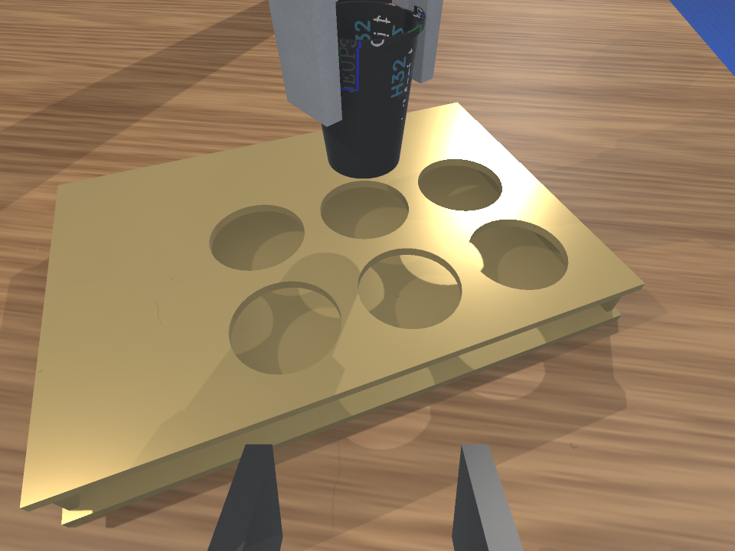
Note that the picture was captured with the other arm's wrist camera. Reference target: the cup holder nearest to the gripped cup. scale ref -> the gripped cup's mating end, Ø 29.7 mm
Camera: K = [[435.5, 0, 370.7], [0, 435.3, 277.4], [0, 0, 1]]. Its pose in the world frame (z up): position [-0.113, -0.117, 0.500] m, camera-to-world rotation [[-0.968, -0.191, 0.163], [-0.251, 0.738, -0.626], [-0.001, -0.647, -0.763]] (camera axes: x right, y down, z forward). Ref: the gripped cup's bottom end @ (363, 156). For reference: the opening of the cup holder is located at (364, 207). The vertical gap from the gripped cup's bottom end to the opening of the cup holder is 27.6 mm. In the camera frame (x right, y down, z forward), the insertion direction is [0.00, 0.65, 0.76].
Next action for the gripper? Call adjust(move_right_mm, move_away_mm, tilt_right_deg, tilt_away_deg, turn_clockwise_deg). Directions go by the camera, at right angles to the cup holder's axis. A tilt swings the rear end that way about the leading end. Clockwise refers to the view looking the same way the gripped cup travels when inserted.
adjust(0.0, 0.0, 0, 0, 0)

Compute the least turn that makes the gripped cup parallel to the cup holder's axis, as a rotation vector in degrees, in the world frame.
[0, 0, 0]

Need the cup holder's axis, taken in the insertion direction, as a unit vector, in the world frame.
[0.00, 0.00, -1.00]

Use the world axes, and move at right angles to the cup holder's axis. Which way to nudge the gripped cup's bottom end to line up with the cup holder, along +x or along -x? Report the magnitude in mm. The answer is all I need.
0.0 mm
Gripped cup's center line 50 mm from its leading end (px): (361, 25)
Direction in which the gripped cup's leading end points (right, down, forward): [0.00, 0.65, 0.76]
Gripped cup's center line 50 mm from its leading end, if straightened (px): (361, 25)
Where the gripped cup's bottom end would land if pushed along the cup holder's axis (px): (364, 207)
